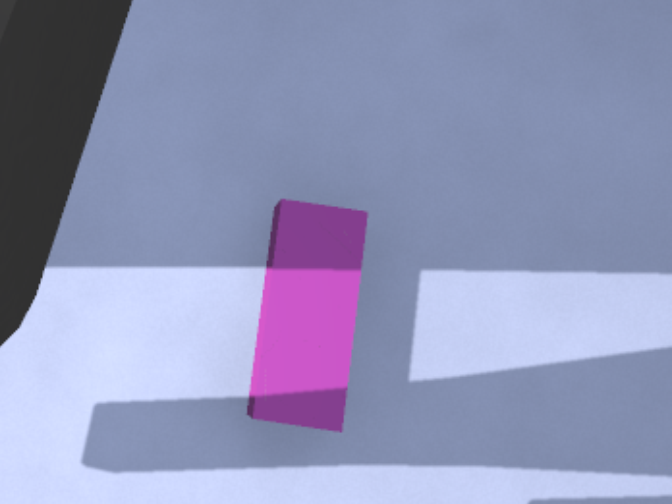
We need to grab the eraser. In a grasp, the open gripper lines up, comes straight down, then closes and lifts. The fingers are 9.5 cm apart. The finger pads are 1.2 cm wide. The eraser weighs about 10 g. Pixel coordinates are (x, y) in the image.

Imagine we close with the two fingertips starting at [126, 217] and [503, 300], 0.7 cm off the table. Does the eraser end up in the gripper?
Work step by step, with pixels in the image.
Way in: clear.
The fingers overlap it by 0.4 cm from their tips.
Width at the pads: 2.1 cm
Once gripped, the pads press on it head-on.
Weight: about 10 g
Center of mass: [306, 314], 1.4 cm horizontally from the middle of where it's gripped
The pads can hold that.
Answer: Yes.
